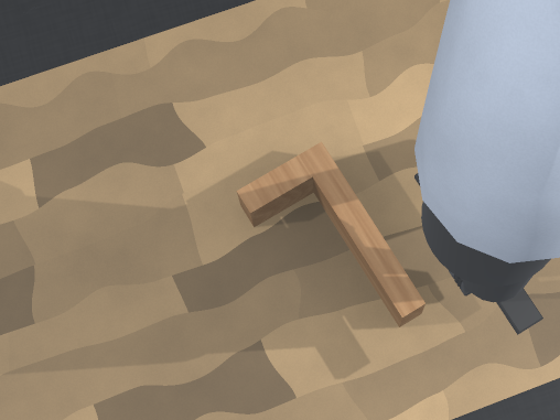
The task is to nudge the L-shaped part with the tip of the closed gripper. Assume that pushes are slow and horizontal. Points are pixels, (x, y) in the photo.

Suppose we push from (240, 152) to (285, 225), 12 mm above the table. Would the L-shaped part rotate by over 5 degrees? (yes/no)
yes
